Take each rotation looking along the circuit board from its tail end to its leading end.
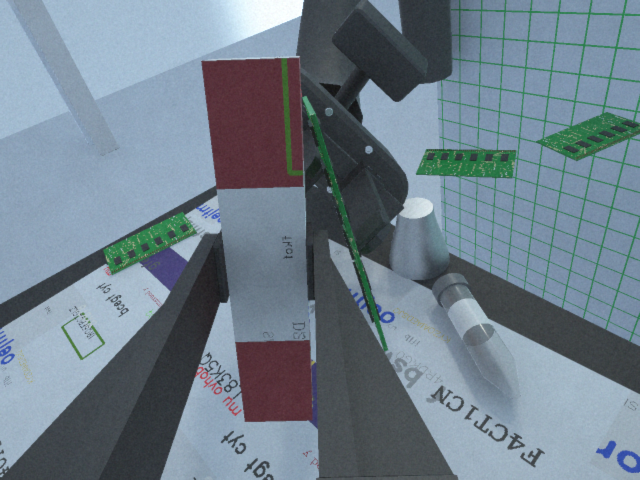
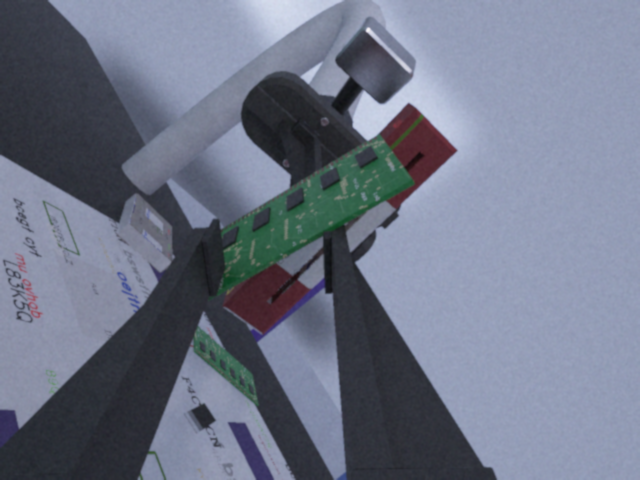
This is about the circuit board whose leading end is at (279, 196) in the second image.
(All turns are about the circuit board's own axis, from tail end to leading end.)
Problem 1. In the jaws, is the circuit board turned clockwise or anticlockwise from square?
anticlockwise
